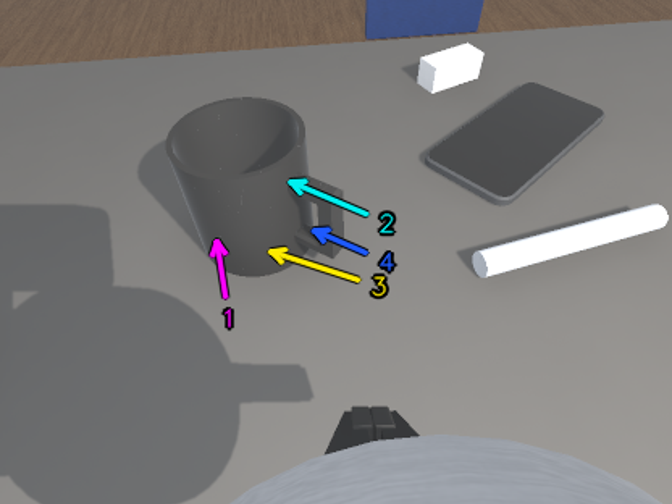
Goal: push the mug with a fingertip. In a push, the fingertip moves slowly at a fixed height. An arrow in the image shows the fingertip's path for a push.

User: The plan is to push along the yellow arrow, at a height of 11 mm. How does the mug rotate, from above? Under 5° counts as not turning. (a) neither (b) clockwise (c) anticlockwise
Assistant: b
